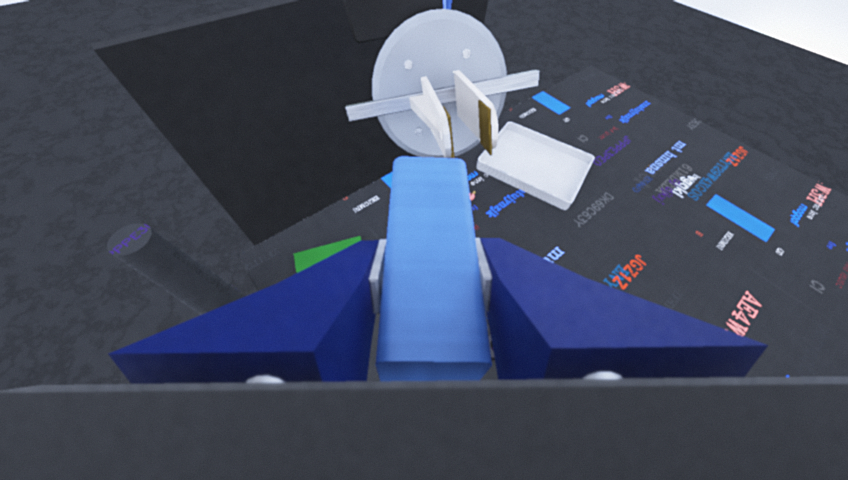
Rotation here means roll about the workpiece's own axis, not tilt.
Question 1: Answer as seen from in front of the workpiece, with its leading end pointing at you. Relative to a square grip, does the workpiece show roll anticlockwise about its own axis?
Yes
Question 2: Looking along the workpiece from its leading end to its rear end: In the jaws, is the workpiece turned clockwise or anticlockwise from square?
Anticlockwise
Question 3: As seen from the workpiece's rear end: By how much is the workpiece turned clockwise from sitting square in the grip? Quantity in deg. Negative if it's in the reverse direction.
4
